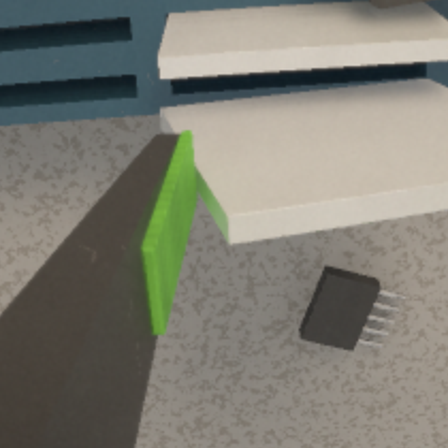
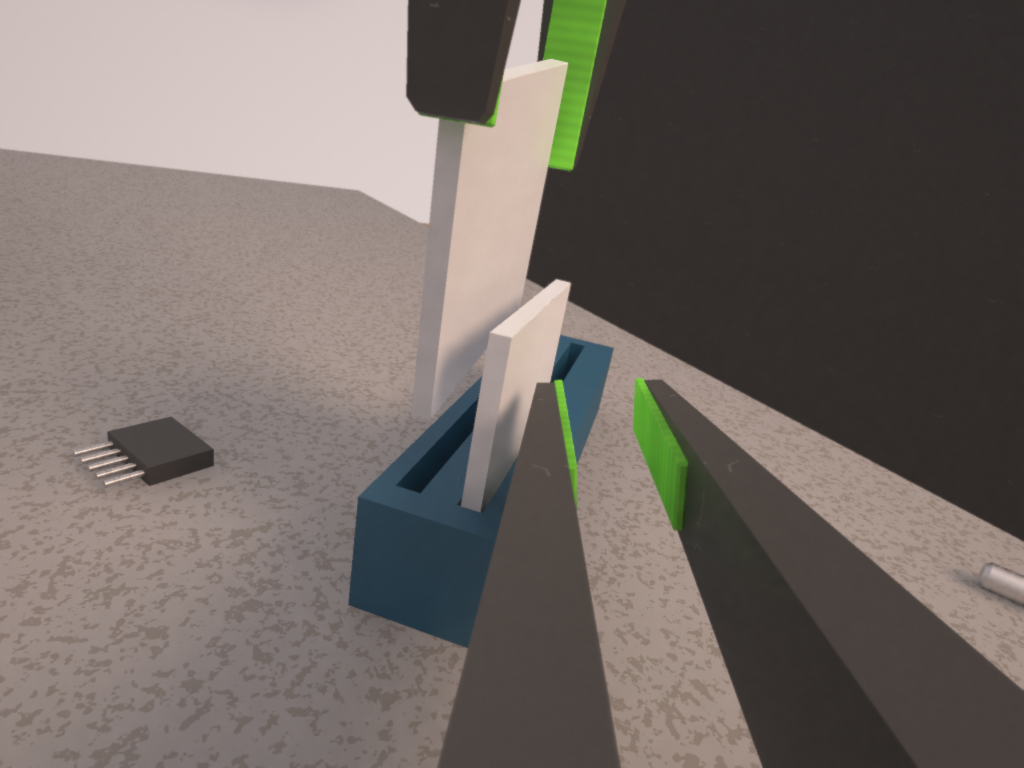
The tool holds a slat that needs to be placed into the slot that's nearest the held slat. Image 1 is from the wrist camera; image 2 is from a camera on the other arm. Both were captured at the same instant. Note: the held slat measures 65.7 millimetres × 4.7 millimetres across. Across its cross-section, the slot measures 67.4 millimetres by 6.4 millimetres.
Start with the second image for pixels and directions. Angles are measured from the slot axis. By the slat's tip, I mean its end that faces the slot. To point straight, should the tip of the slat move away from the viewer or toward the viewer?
toward
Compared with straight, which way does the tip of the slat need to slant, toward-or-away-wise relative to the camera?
Toward the camera
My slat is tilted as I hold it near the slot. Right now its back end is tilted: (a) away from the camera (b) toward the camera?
b
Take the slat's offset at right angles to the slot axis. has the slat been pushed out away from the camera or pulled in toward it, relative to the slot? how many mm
pushed out away from the camera, 2.3 mm
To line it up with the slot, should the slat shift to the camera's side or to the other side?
the camera's side
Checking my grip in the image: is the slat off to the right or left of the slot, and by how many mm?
Right, 0.8 mm
